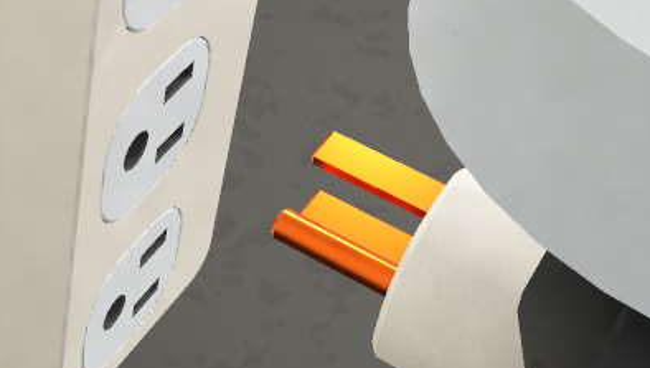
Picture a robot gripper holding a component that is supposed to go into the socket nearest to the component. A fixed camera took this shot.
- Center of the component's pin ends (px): (297, 196)
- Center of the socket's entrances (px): (156, 130)
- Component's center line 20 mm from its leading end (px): (424, 262)
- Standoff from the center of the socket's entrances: 24.5 mm
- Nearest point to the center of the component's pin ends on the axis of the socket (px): (297, 202)
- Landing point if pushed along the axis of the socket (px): (156, 124)
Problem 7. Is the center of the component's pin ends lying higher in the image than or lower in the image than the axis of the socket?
Higher
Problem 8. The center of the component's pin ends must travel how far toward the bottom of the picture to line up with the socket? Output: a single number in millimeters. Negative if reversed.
0.8
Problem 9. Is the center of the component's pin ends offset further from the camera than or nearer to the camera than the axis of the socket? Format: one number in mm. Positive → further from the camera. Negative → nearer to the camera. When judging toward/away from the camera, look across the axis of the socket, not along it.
-1.5
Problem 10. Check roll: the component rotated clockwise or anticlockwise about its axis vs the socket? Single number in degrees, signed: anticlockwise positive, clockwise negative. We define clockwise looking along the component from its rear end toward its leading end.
2.9
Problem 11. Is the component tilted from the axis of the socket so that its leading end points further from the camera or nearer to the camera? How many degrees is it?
0.0°
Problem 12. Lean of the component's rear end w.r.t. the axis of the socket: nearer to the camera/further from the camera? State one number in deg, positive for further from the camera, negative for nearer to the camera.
0.0
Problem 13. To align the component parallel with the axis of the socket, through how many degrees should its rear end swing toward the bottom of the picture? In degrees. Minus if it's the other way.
0.0
